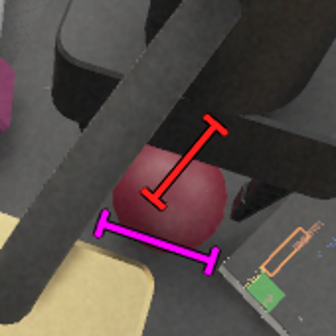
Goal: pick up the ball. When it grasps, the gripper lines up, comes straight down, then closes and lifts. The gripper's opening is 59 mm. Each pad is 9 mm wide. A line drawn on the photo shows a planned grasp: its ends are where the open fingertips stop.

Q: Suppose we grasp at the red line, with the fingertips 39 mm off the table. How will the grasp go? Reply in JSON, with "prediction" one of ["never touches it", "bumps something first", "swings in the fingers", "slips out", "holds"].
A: {"prediction": "bumps something first"}
